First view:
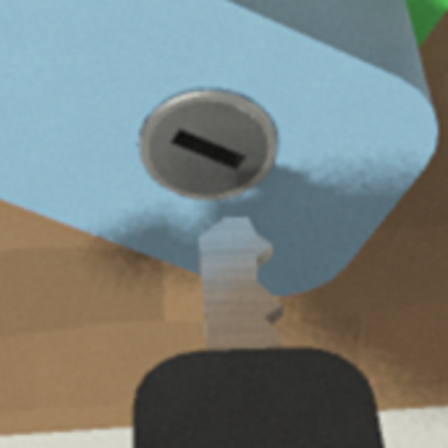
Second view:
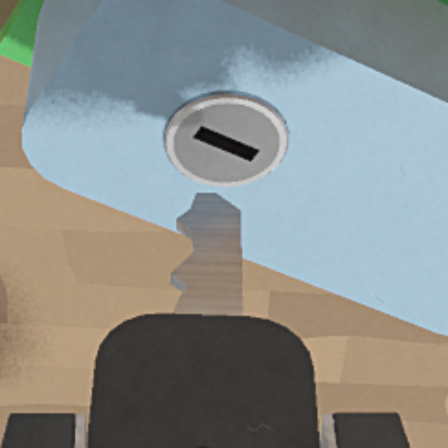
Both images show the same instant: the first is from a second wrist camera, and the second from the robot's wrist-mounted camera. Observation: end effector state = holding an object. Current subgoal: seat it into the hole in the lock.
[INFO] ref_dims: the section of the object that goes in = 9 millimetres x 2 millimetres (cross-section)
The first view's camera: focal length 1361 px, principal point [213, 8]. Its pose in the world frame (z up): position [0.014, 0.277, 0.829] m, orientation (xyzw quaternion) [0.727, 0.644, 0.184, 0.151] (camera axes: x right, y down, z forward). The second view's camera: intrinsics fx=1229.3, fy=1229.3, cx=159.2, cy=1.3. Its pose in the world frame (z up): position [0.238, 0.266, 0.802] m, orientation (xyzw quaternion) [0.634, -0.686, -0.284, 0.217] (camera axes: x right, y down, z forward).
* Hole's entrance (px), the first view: [208, 149]
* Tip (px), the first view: [236, 223]
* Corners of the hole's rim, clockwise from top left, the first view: [179, 128], [246, 155], [236, 170], [169, 142]
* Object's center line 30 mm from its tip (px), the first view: [255, 429]
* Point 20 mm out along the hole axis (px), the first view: [211, 261]
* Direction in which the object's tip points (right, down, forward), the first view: [-0.05, -0.56, 0.83]
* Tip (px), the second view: [206, 198]
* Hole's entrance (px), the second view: [226, 143]
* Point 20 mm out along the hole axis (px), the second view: [231, 251]
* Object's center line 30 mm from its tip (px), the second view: [203, 388]
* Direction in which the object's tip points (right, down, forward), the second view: [0.04, -0.58, 0.82]
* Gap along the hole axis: 12.2 mm
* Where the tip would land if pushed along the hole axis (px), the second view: [204, 135]
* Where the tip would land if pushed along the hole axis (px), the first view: [233, 158]
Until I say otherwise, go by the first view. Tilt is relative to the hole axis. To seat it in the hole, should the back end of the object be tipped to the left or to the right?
left
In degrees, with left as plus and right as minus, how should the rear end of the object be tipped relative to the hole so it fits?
+2°
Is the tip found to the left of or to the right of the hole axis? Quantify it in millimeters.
Right, 3.1 mm
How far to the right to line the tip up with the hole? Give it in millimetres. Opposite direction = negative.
-3.1
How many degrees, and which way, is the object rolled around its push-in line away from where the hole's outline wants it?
28° counterclockwise.
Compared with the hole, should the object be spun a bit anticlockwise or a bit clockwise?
clockwise
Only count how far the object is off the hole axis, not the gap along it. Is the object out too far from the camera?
Yes
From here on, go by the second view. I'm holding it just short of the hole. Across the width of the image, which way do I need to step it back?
To the right.
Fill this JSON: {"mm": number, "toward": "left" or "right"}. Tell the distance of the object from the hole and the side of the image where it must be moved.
{"mm": 3.0, "toward": "right"}
